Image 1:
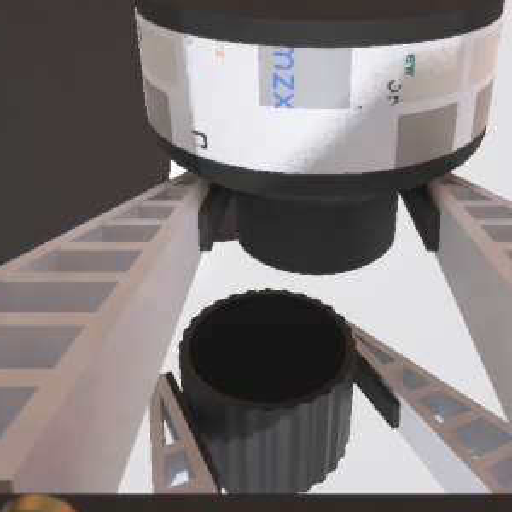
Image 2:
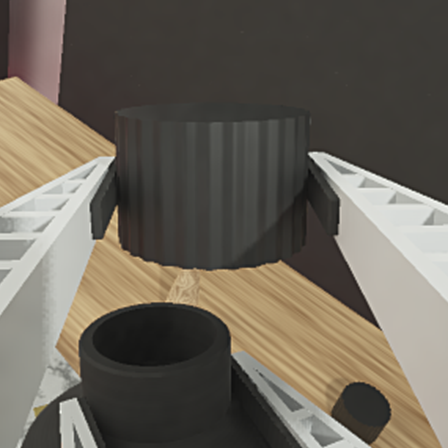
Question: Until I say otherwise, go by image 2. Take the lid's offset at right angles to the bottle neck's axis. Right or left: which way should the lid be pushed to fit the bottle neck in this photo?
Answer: It should be pushed to the left.
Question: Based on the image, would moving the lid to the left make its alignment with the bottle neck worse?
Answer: No
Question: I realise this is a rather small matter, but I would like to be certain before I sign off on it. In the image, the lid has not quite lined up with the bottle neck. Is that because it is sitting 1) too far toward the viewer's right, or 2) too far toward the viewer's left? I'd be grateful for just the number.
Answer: 1
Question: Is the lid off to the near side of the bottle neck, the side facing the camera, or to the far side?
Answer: near
